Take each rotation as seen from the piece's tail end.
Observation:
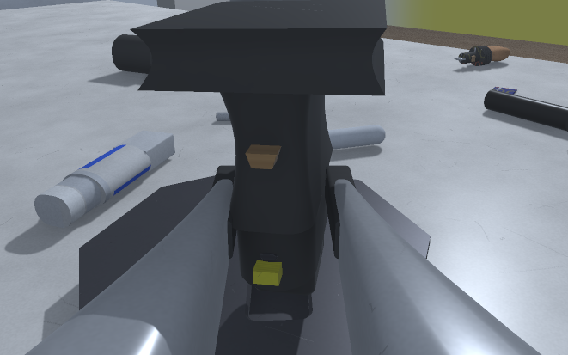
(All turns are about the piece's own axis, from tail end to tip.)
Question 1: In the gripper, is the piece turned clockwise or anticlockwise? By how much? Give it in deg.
11° clockwise

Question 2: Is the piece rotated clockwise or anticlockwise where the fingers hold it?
Clockwise
